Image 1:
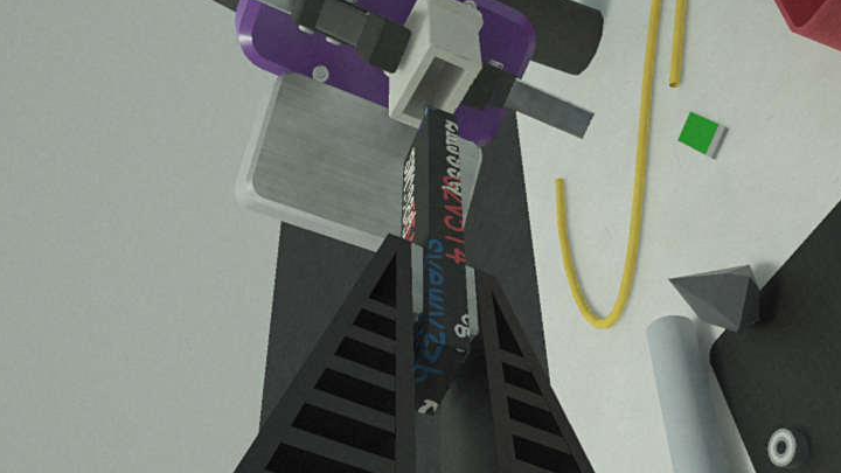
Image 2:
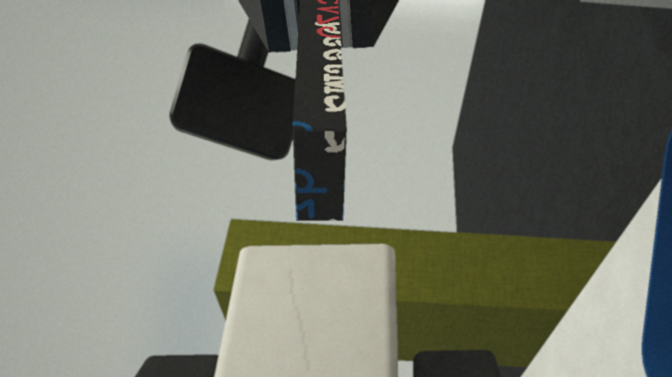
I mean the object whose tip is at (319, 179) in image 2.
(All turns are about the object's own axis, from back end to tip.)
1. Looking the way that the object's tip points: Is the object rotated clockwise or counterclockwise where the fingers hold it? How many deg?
Counterclockwise, 6°
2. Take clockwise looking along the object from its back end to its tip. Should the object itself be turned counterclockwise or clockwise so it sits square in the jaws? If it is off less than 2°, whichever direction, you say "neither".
Clockwise
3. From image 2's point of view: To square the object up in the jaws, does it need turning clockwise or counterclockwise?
Counterclockwise
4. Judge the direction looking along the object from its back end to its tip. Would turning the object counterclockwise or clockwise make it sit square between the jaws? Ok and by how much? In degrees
Clockwise, 6°
